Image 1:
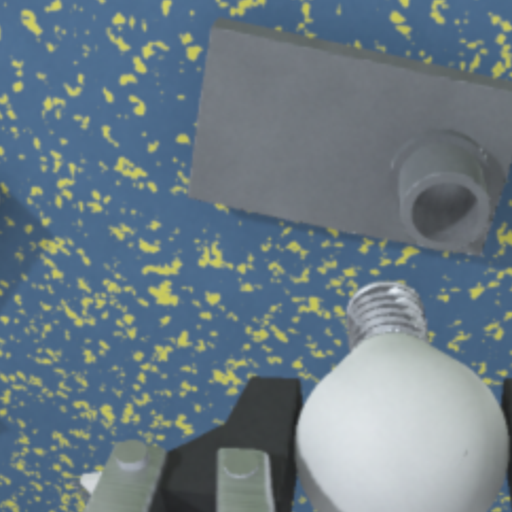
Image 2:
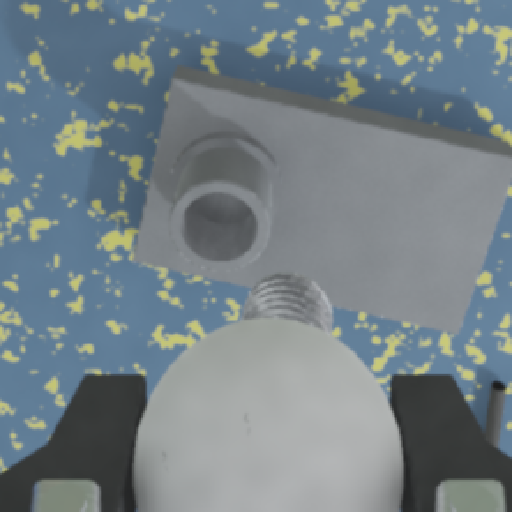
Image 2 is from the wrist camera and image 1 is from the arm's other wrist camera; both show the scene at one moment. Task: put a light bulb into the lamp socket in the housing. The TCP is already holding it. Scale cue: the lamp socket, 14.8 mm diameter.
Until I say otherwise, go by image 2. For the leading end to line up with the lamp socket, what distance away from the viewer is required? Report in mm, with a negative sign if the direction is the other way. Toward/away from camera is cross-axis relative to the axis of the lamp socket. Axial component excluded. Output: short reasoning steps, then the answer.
Image 2: leading end at (288, 311), lamp socket at (219, 227)
Image 1: leading end at (384, 307), lamp socket at (446, 213)
Let g be the gap along the axis, d the offset away from image 2's camera, and s the offset to the right in image 2
s ≈ 13.0 mm
In image 2 it looks 10.8 mm out along the axis: 0.51 g + 0.86 d - 0.07 s = 10.8
In image 1 it looks 15.2 mm out along the axis: 0.5 g - 0.84 d - 0.21 s = 15.2
Solving: g = 29.4 mm, d = -3.8 mm
Answer: 3.8

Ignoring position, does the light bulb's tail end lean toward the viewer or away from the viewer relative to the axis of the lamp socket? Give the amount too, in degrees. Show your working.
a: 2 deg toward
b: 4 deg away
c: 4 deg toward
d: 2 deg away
If it were straight, the light bulb would be seen about 35° from end-on
It's seen about 31° from end-on
Its tail end leans 35 - 31 = 4° toward the viewer, so its leading end points away from the viewer
Answer: c

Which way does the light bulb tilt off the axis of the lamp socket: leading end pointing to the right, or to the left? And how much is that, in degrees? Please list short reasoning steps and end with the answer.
Leading end at (288, 311)
30 mm back along its center line: (270, 447)
If it were straight, that would be at (287, 465)
The difference has a component of 18.6 px to the left
At about 8.31 px/mm, that's 18.6 / 8.31 = 2.2 mm
Its tail end leans asin(2.2 / 30) = 4° that way, so its leading end points to the right
Answer: 4 deg right

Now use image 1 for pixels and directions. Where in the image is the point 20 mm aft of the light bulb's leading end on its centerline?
(394, 389)

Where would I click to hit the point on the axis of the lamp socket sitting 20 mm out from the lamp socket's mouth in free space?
(454, 265)

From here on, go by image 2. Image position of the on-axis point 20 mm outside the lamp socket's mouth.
(209, 289)

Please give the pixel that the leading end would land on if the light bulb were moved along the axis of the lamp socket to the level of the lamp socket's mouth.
(288, 215)

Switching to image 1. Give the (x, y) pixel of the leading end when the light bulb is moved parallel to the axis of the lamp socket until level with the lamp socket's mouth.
(383, 225)

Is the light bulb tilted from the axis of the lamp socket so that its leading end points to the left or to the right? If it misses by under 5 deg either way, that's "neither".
neither

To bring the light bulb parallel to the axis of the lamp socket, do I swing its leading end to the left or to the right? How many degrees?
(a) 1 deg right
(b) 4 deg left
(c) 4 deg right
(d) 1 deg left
c
